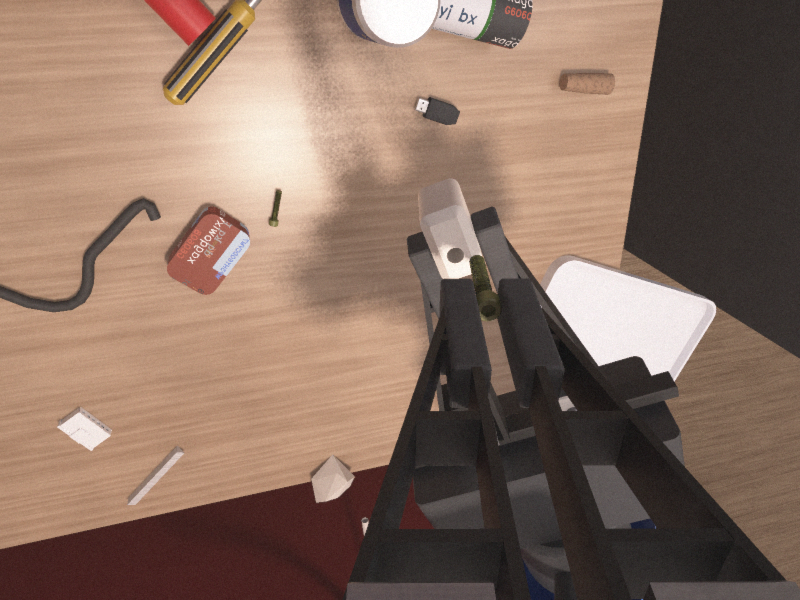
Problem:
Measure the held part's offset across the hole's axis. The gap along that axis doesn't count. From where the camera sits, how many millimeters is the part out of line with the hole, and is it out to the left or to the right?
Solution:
5 mm, to the right
